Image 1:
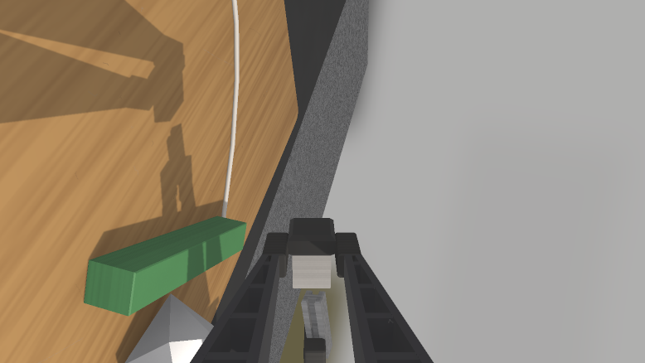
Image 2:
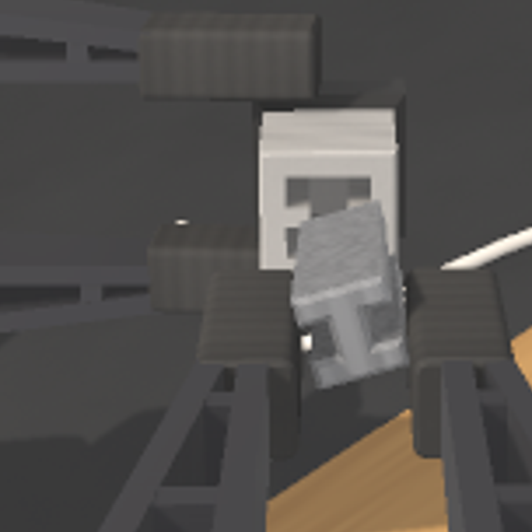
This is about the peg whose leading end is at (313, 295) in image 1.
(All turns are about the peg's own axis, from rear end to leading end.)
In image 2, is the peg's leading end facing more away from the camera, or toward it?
Away

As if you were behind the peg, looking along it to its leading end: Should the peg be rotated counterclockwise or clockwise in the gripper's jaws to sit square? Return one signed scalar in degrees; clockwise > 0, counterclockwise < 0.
16
